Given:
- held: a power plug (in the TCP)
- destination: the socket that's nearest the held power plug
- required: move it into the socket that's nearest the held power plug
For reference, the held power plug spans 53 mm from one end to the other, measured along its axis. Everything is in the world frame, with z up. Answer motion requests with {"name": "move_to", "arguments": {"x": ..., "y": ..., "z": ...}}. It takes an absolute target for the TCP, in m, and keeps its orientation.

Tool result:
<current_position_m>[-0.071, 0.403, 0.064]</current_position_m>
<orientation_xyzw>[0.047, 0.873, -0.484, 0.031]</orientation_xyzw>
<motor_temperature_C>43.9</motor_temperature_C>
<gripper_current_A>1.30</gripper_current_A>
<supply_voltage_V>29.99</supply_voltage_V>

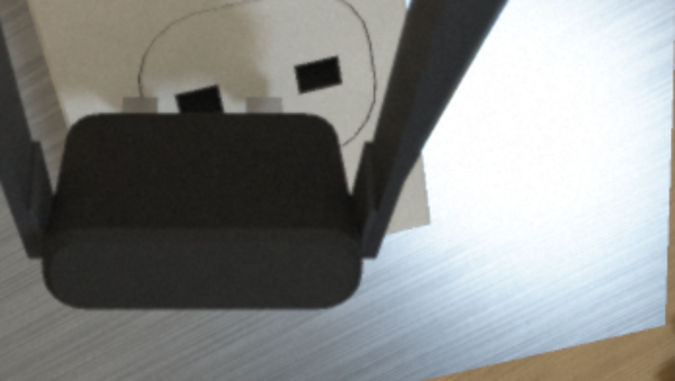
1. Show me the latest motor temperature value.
43.9 C

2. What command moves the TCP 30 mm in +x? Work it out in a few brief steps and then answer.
Now at [-0.071, 0.403, 0.064]
Move by [0.030, 0.000, 0.000]
x: -0.071 + 0.030 = -0.041
y: 0.403 + 0.000 = 0.403
z: 0.064 + 0.000 = 0.064
Final answer: {"name": "move_to", "arguments": {"x": -0.041, "y": 0.403, "z": 0.064}}

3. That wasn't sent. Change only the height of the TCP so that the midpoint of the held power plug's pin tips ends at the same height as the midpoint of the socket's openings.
{"name": "move_to", "arguments": {"x": -0.071, "y": 0.403, "z": 0.063}}
